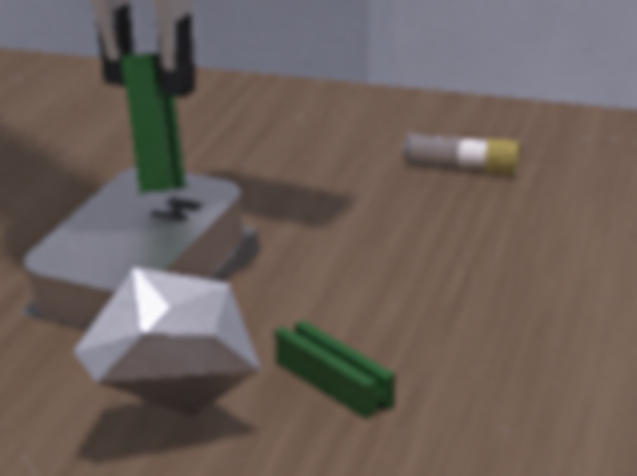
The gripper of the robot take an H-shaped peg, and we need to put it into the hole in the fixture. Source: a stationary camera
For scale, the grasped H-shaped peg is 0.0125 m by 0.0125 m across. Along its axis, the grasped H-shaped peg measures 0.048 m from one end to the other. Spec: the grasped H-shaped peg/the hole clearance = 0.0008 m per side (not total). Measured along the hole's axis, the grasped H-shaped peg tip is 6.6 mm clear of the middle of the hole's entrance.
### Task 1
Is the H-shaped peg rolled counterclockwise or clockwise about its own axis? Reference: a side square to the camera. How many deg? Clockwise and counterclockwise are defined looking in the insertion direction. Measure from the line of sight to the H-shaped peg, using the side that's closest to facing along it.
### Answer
Unclear from this view: probably between 52 deg clockwise and 5 deg clockwise. I'd look again from closer, or from another side.
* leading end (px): [163, 191]
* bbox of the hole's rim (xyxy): [152, 196, 200, 221]
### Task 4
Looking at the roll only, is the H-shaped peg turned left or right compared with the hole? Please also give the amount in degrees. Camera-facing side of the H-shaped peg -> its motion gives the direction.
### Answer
Unclear from this view: probably between 17 deg left and 30 deg right. I'd look again from closer, or from another side.
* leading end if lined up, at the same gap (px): [174, 192]
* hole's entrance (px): [176, 209]
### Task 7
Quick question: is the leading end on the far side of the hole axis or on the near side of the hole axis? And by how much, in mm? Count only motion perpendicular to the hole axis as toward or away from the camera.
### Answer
Hard to tell from this view: probably between 1 mm to the near side and 10 mm to the far side. A closer look or another angle would help.
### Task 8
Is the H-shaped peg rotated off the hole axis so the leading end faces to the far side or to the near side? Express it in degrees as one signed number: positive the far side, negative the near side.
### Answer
-28
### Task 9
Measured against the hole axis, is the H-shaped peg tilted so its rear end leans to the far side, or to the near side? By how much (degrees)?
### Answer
28 deg to the far side
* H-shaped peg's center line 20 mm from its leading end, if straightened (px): [156, 141]
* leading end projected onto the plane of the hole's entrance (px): [165, 207]
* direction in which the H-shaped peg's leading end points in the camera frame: [0.10, 0.97, 0.21]
